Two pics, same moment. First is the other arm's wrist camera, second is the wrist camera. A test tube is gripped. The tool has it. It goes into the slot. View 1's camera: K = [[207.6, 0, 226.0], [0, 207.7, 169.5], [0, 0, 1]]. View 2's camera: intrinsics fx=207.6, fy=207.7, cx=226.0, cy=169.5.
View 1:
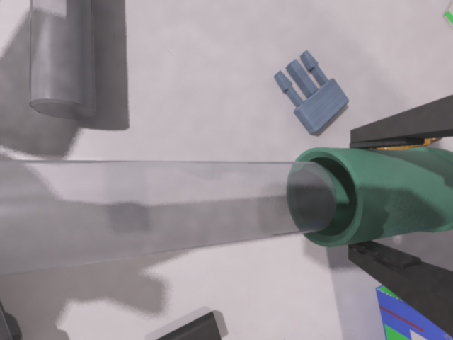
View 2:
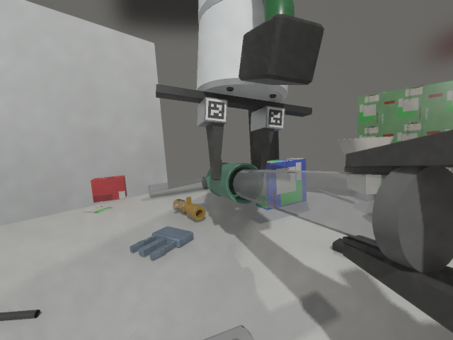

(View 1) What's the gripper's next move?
It's lined up and straight, so guide it straight in.
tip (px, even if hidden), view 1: (310, 195)
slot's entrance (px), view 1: (316, 196)
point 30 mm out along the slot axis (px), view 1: (228, 201)
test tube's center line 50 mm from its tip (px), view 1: (138, 207)
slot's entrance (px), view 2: (245, 183)
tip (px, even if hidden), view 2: (246, 183)
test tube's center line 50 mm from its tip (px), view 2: (286, 191)
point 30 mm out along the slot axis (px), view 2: (264, 187)
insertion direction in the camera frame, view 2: [-0.32, -0.01, 0.95]
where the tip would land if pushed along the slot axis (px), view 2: (244, 183)
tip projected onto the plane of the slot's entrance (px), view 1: (316, 195)
